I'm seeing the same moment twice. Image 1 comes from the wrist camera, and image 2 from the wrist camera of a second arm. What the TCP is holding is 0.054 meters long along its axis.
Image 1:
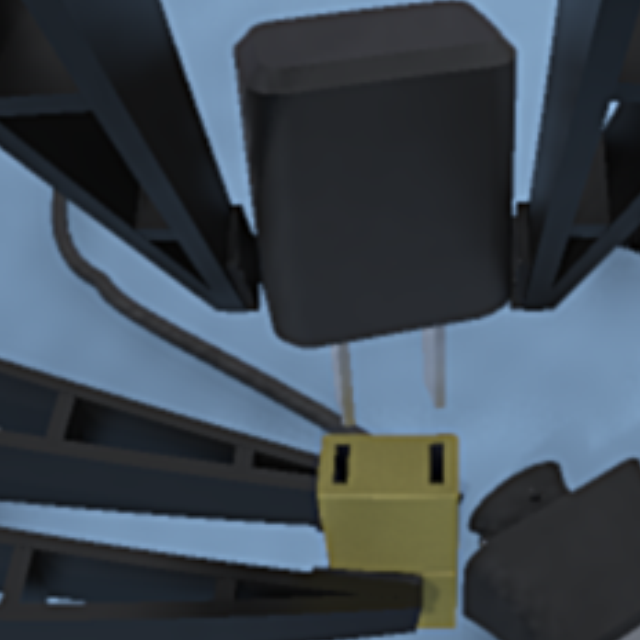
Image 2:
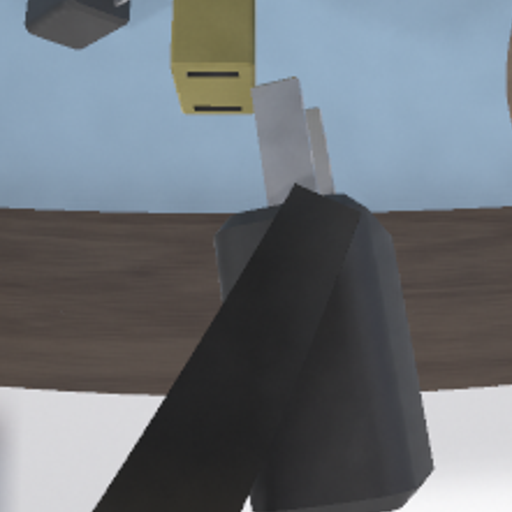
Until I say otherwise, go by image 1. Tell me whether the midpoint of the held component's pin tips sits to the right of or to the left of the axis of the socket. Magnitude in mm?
right, 0.7 mm
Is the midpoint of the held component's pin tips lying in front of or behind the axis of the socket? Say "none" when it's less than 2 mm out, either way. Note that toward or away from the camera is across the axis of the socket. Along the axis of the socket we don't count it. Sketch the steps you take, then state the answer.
Image 1: tip at (390, 404), socket at (389, 463)
Image 2: tip at (287, 97), socket at (215, 92)
Let g be the gap along the axis, d the offset away from image 1's camera, and s the offset to the right in image 1
s ≈ 0.7 mm
In image 1 it looks 8.2 mm out along the axis: 0.6 g + 0.8 d = 8.2
In image 2 it looks 0.5 mm out along the axis: 0.93 g - 0.05 d + 0.36 s = 0.5
Solving: g = 0.8 mm, d = 9.7 mm
Answer: behind
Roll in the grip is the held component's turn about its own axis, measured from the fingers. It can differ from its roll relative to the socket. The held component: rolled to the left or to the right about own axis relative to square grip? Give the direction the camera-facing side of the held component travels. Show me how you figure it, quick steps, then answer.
Across its tip, its midline runs from (340, 413) to (439, 394)
Square in the fingers, that would run from (339, 404) to (441, 403)
So it's rolled about 16° to the right
Answer: right
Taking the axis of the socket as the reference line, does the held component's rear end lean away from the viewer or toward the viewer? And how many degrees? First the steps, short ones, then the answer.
If it were straight, the held component would be seen about 40° from end-on
It's seen about 48° from end-on
Its rear end leans 48 - 40 = 8° away from the viewer, so its tip points toward the viewer
Answer: away, 8°
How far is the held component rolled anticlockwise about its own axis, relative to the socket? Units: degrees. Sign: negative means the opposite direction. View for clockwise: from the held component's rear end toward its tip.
16
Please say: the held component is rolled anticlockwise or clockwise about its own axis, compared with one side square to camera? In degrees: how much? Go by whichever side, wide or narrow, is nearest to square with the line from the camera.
anticlockwise, 12°
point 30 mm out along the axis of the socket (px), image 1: (378, 301)
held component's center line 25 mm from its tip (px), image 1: (382, 253)
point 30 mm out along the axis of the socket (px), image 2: (210, 312)
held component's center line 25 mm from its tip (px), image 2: (316, 278)
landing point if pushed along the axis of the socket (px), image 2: (287, 92)
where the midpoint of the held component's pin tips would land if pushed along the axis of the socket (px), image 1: (390, 407)
